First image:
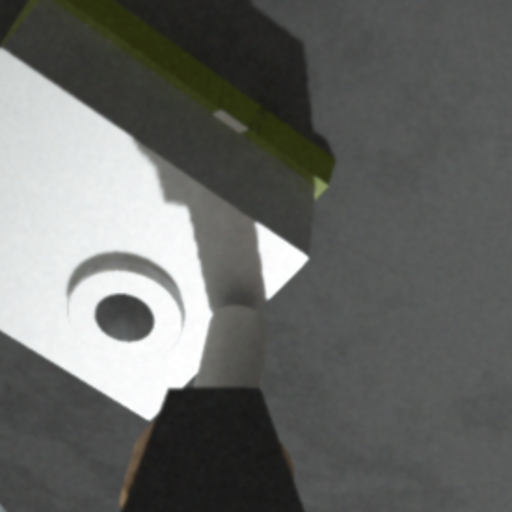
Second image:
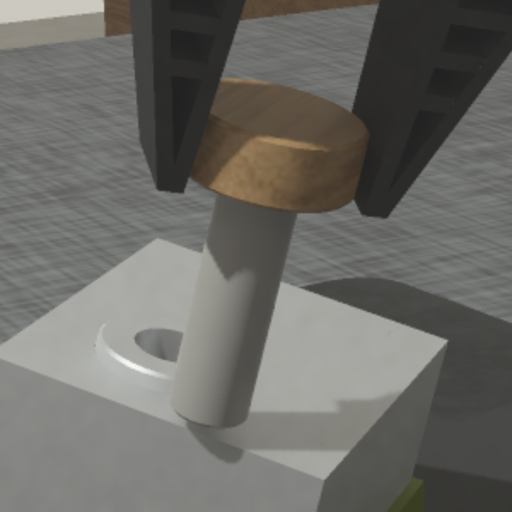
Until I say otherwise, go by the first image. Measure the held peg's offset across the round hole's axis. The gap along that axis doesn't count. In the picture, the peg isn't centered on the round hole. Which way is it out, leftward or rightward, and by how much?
Rightward, 17.1 mm
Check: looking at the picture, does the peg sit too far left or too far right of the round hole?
Too far right
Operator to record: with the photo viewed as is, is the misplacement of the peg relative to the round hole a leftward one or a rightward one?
Rightward
